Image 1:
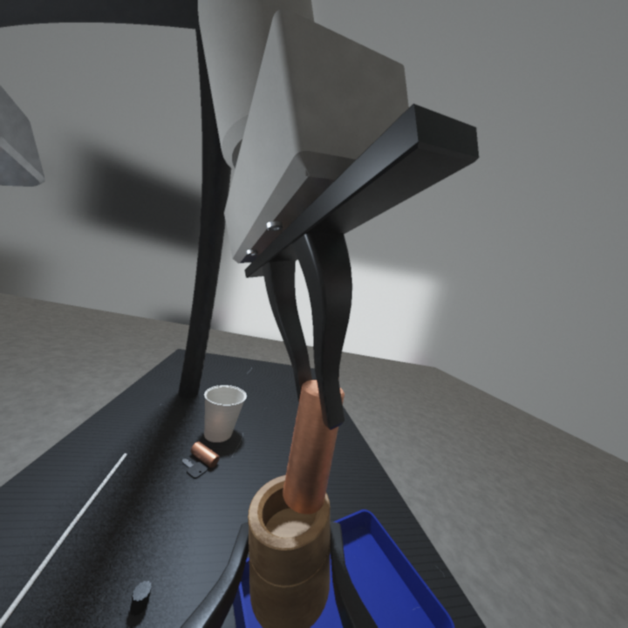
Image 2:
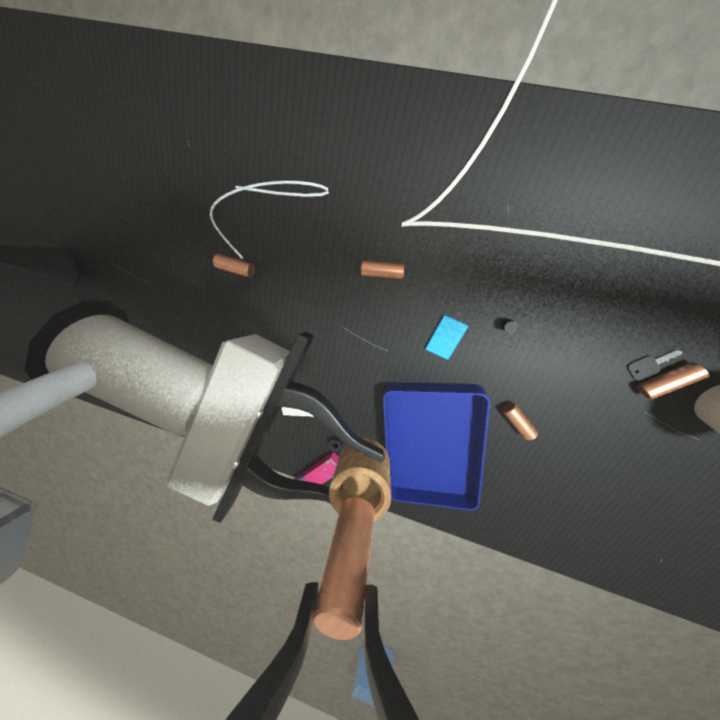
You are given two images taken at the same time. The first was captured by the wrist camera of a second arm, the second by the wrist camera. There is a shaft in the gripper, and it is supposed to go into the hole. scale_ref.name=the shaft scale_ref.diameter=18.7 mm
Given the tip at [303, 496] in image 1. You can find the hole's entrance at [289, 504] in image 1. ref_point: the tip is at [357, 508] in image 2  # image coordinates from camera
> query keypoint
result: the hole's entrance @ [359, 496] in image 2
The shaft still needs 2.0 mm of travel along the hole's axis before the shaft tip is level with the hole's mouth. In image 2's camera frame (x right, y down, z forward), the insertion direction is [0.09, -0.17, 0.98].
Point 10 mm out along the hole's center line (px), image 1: [289, 483]
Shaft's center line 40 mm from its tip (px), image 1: [319, 409]
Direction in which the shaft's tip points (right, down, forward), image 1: [-0.18, 0.98, 0.04]
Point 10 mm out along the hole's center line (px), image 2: [357, 509]
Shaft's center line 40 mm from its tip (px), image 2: [342, 594]
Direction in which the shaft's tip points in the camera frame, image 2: [0.15, -0.34, 0.93]
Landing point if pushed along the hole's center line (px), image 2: [358, 506]
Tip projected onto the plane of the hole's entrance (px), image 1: [303, 500]
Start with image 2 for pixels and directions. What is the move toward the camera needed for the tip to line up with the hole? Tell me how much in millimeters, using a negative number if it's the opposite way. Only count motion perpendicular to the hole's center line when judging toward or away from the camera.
6.1
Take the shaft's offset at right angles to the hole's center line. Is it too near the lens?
No
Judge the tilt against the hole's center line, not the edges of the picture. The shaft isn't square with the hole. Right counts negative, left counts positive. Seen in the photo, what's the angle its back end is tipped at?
2.5°
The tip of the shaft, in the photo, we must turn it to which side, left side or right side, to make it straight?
left
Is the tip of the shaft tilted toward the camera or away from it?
toward
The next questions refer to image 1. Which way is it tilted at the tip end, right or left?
left
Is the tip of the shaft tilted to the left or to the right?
The tip is tilted to the left.
